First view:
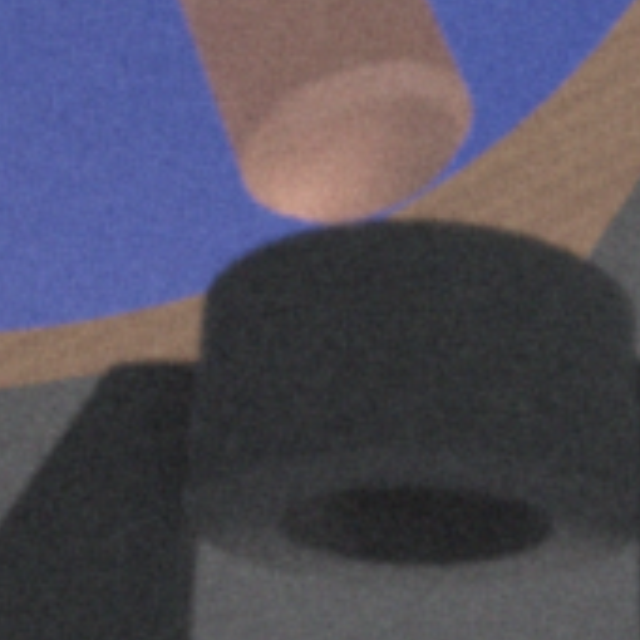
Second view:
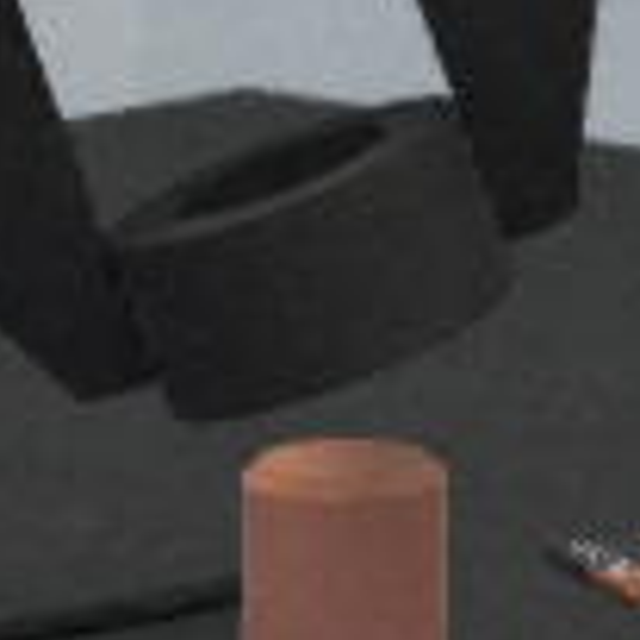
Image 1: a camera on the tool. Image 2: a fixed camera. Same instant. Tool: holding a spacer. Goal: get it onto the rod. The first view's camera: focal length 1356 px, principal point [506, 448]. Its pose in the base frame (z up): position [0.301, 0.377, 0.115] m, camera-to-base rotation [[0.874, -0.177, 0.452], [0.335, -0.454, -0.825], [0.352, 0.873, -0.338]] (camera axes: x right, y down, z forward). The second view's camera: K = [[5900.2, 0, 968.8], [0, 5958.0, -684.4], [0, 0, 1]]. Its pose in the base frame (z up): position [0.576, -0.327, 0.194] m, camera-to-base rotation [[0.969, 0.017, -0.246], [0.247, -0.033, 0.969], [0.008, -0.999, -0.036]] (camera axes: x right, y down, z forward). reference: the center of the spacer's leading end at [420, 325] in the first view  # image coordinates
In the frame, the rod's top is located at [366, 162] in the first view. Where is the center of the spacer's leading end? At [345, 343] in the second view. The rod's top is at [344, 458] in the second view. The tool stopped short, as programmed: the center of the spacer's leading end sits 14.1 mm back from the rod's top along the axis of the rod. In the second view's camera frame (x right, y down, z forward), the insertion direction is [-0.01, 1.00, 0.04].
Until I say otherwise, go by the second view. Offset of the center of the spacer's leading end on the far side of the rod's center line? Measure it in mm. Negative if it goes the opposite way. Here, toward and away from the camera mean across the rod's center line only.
-7.3
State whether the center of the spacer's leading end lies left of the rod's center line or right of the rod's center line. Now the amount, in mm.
0.0 mm
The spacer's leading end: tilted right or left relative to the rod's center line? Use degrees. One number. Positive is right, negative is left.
21
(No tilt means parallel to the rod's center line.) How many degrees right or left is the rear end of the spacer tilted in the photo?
21° left.
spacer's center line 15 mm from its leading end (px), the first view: [416, 475]
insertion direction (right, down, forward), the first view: [-0.35, -0.87, 0.34]
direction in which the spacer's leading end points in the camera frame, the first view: [0.00, -0.94, 0.35]
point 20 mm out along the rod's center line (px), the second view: [345, 275]
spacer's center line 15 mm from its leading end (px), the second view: [296, 214]
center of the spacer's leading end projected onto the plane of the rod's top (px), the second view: [344, 473]
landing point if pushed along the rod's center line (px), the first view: [372, 203]
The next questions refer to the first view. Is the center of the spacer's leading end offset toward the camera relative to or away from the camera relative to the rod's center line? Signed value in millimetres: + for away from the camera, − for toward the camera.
7.2
